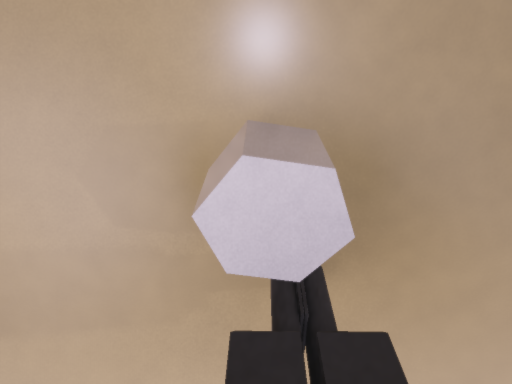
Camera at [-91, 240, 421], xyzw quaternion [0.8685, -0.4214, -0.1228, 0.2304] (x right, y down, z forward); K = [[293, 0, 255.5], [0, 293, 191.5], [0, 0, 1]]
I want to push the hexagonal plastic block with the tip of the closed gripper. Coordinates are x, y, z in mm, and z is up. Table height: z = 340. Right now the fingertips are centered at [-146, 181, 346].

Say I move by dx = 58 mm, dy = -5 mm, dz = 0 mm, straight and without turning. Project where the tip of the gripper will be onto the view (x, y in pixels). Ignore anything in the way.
[446, 172]

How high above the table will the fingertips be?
6 mm

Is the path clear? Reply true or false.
true

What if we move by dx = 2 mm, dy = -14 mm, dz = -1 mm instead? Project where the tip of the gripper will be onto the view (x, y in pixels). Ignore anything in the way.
[326, 290]
